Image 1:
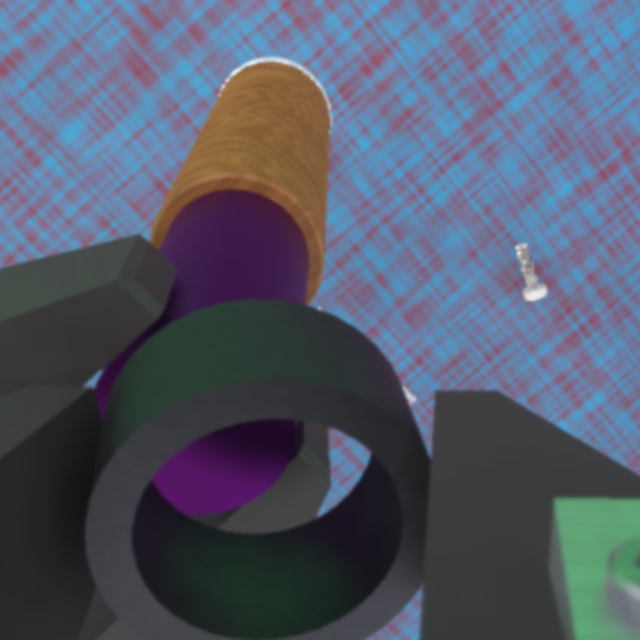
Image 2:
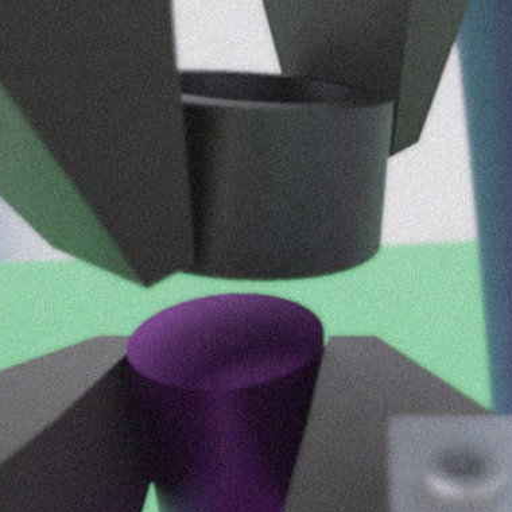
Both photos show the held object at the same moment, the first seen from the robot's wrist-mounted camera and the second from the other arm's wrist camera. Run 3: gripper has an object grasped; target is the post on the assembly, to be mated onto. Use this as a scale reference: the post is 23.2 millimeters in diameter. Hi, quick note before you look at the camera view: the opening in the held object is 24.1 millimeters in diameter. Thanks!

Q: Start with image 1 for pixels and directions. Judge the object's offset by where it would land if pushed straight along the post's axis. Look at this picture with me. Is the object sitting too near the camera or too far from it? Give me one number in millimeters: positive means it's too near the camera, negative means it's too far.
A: +5.7 mm

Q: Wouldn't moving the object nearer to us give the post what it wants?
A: No

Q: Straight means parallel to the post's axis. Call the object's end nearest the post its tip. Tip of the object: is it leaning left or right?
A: Left.

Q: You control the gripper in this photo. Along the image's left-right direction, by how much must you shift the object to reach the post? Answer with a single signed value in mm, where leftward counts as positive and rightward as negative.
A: +7.3 mm

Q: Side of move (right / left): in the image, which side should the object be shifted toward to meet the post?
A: Left

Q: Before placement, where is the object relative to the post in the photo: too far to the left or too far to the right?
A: It's too far to the right.
